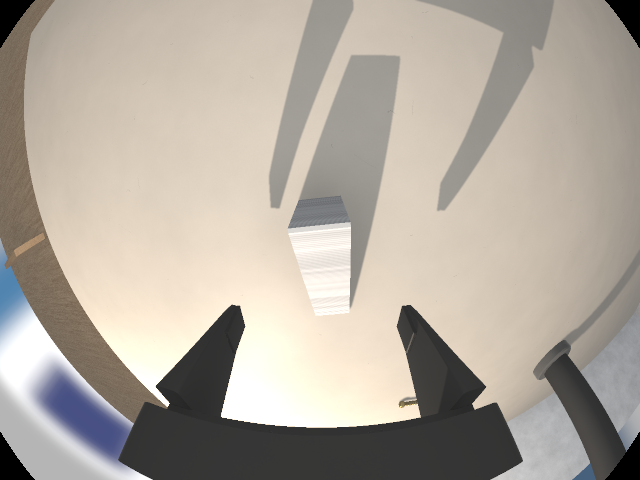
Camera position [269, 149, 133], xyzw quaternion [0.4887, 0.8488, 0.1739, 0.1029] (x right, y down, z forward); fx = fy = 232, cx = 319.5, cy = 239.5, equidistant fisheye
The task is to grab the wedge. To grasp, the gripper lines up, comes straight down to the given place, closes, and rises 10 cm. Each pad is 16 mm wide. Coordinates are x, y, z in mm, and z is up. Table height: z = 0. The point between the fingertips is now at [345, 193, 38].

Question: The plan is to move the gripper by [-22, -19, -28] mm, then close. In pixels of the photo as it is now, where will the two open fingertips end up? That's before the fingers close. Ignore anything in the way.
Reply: [239, 249] and [385, 249]

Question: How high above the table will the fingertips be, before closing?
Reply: 10 mm

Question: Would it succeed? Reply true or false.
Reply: true

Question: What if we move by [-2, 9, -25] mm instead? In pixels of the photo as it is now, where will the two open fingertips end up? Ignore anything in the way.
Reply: [267, 294] and [401, 293]

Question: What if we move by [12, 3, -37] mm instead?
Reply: [255, 293] and [377, 294]
